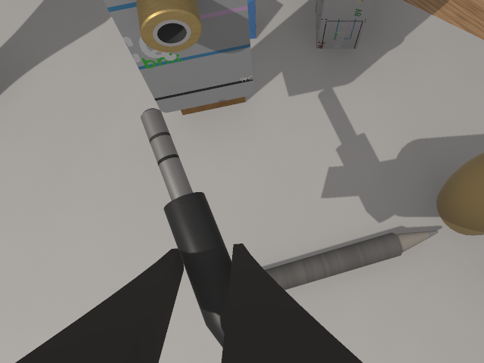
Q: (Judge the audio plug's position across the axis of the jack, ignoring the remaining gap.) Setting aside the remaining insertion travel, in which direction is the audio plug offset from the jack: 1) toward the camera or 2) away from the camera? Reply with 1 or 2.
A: 2
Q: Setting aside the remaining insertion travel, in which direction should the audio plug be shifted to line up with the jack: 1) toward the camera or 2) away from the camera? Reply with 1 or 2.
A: 1
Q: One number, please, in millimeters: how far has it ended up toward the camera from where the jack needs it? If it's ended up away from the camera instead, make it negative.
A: -29 mm
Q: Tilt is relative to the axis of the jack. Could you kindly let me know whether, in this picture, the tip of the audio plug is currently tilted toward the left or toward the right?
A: The tip is tilted toward the left.
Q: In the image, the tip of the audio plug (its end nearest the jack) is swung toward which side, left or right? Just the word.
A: left
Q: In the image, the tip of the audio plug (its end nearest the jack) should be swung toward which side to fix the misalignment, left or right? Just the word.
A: right
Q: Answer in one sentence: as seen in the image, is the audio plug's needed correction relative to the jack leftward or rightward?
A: Its needed correction is rightward.
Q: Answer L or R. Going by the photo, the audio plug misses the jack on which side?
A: L
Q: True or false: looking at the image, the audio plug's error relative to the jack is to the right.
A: False
